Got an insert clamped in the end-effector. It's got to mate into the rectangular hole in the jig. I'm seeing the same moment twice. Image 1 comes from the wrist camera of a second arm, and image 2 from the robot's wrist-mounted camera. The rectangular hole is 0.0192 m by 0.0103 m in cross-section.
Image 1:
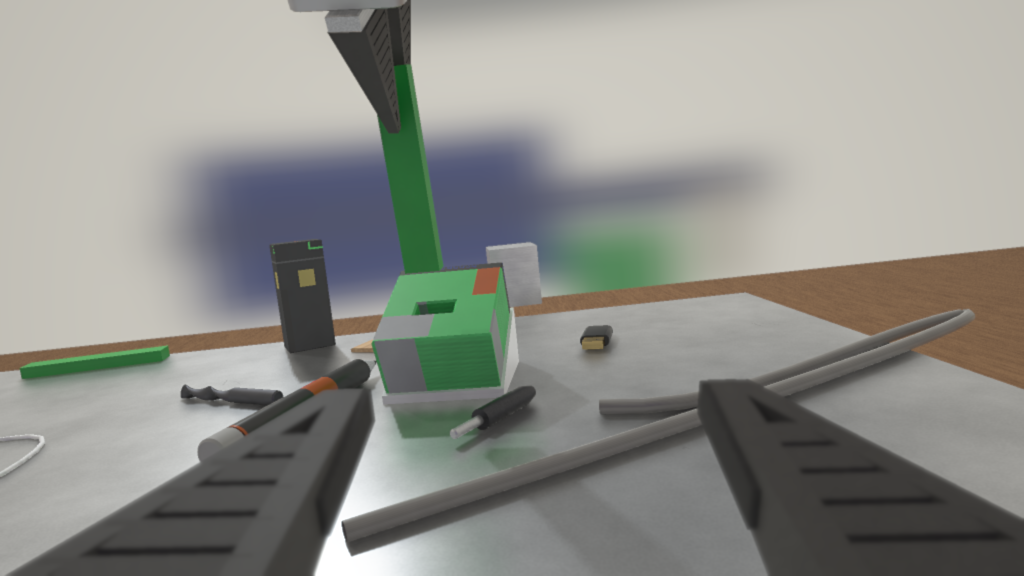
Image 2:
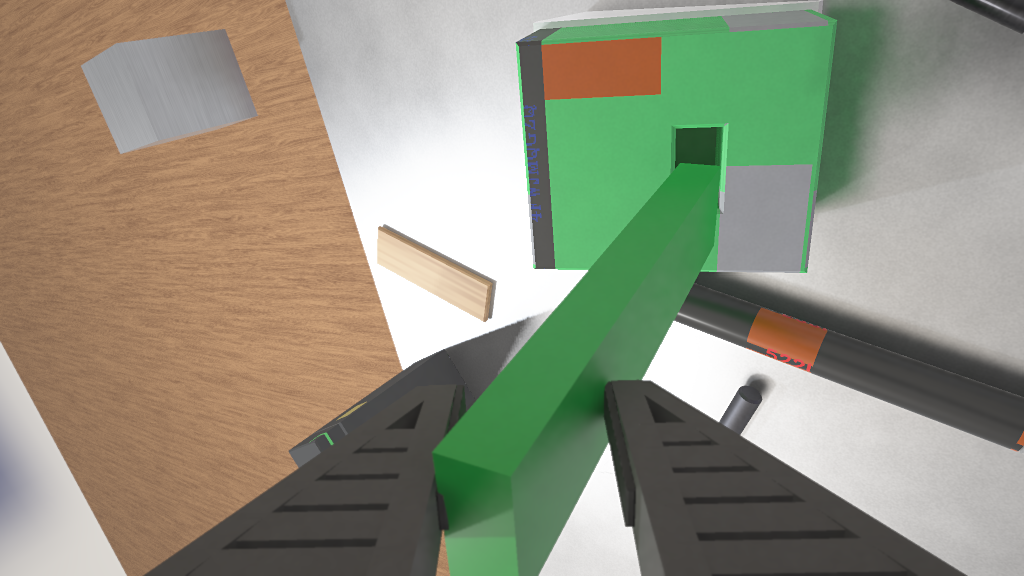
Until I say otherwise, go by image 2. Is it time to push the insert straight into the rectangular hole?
No. Tilt the insert's rear end 14° right, pivoting on its tip. Move the insert 1.0 mm towards the camera. Then guide it straight in.
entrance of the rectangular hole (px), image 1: (434, 307)
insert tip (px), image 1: (424, 270)
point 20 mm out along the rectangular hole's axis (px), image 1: (426, 272)
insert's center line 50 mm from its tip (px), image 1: (406, 164)
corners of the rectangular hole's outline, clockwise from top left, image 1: (417, 303), (455, 300), (452, 311), (413, 314)
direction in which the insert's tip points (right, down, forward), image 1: [0.12, 0.95, 0.29]
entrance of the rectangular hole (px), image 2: (698, 170)
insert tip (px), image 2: (697, 204)
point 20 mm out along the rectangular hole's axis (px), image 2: (700, 198)
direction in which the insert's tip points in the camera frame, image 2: [0.44, -0.43, 0.79]
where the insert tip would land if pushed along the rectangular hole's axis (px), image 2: (694, 175)
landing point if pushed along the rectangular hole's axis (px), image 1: (432, 306)

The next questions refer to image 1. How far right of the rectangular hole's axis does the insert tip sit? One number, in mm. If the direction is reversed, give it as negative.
-0.8

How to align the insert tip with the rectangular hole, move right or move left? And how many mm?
right, 0.8 mm
